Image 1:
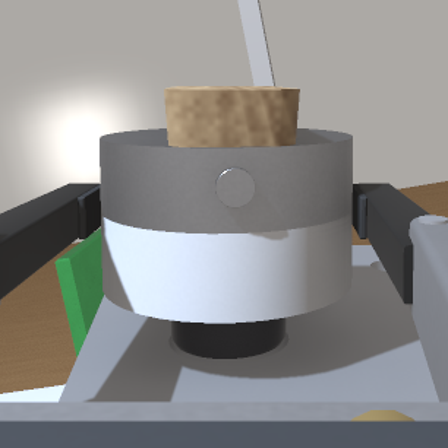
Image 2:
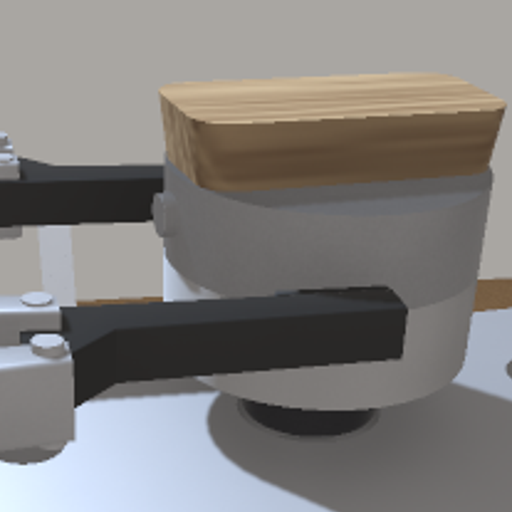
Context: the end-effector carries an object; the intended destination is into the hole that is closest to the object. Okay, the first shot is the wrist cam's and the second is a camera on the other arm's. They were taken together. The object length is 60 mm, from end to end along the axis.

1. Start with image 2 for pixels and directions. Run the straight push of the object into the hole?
Yes. It's lined up and straight, so push it straight in.
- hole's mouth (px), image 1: (229, 338)
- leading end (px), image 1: (229, 336)
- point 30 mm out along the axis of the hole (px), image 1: (228, 214)
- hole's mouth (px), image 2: (308, 407)
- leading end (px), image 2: (308, 405)
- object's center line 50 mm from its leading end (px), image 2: (329, 151)
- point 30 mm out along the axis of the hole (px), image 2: (320, 262)
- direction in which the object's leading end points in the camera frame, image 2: [-0.04, 0.83, 0.55]
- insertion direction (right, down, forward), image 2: [-0.04, 0.83, 0.55]
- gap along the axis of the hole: 0 mm
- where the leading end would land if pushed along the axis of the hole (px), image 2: (308, 407)
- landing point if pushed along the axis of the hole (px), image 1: (229, 338)
